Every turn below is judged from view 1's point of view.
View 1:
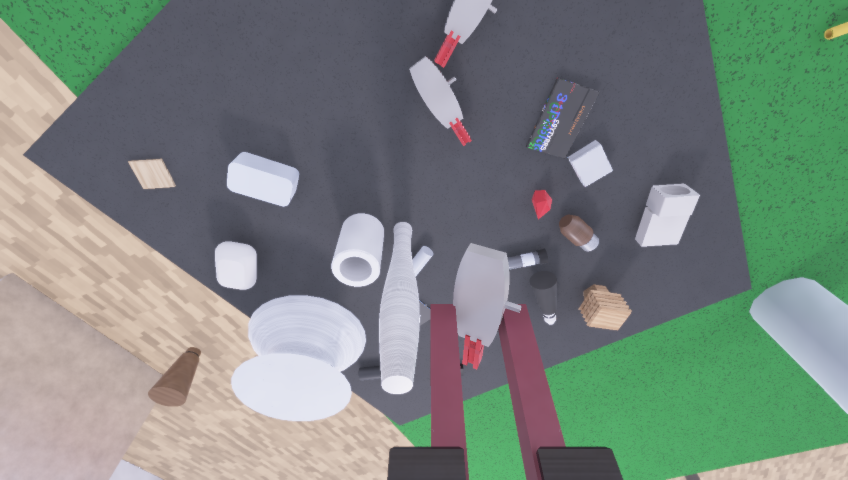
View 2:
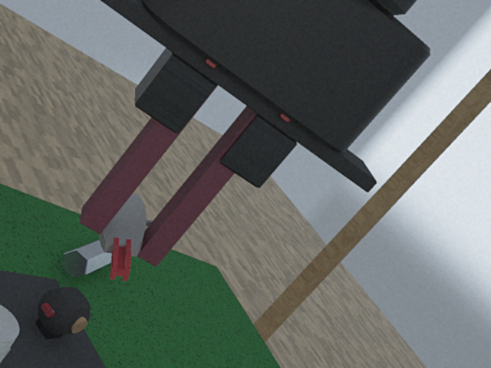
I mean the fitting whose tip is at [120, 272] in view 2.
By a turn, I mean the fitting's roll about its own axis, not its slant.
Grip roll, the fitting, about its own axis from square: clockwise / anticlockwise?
Clockwise
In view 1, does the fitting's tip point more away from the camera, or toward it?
Away
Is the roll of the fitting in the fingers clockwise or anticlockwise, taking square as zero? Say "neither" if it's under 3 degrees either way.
Clockwise
